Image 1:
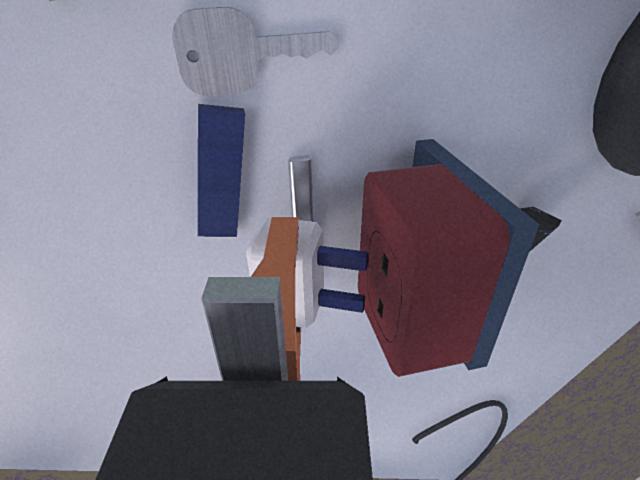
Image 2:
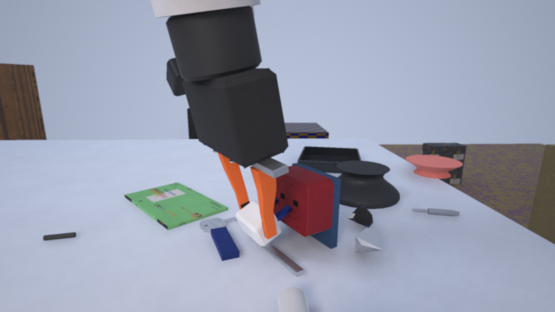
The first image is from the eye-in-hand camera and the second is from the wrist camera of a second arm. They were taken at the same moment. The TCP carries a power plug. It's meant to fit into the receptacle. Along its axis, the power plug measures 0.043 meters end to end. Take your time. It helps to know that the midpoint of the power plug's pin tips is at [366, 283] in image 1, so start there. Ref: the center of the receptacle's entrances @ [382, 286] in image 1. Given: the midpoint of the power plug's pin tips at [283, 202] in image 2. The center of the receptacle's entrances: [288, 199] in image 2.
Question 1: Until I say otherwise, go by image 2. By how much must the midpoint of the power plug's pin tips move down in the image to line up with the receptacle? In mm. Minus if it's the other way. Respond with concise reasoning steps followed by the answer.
Tip at [283, 202], receptacle at [288, 199]
Gap along the axis ≈ 5.7 mm
Pushed straight in, it lands at [288, 201]
Its miss has a component of 1.9 px down in the image
Scale that way ≈ 1.05 px/mm
Offset = 1.9 / 1.05 = 1.8 mm
Answer: -1.8
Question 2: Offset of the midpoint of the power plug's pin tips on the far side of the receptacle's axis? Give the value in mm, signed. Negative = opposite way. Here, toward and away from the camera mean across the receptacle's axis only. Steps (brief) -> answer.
Image 2: tip at [283, 202], receptacle at [288, 199]
Image 1: tip at [366, 283], receptacle at [382, 286]
Let g be the gap along the axis, d the offset away from image 2's camera, and s the offset downward in image 2
s ≈ 1.8 mm
In image 2 it looks 5.7 mm out along the axis: 0.85 g + 0.53 d = 5.7
In image 1 it looks -2.1 mm across the axis (down is positive): -0.95 d - 0.31 s = -2.1
Solving: g = 5.7 mm, d = 1.6 mm
Answer: 1.6
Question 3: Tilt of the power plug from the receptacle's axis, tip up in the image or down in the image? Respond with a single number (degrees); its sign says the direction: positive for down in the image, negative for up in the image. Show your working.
Tip at [283, 202]
30 mm back along its center line: [258, 222]
If it were straight, that would be at [255, 209]
The difference has a component of 13.0 px down in the image
At about 1.11 px/mm, that's 13.0 / 1.11 = 11.7 mm
Its tail end leans asin(11.7 / 30) = 23° that way, so its tip points up in the image
Answer: -23
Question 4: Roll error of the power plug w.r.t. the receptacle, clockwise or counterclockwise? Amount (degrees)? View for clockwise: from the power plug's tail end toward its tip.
Clockwise, 2°
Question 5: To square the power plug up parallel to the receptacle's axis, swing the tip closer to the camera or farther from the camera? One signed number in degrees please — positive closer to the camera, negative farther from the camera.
-12
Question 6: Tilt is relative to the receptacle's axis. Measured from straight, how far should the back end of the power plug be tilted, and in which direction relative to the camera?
12°, toward the camera
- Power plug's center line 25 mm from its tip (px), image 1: [302, 274]
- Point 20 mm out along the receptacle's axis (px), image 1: [331, 295]
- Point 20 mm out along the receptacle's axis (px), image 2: [271, 203]
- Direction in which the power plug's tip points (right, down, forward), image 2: [0.76, -0.53, 0.37]
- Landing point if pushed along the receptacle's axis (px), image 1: [380, 281]
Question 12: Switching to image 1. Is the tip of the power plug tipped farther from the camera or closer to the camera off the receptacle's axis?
Closer
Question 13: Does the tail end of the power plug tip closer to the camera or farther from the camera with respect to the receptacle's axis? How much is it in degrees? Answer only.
Farther, 19°
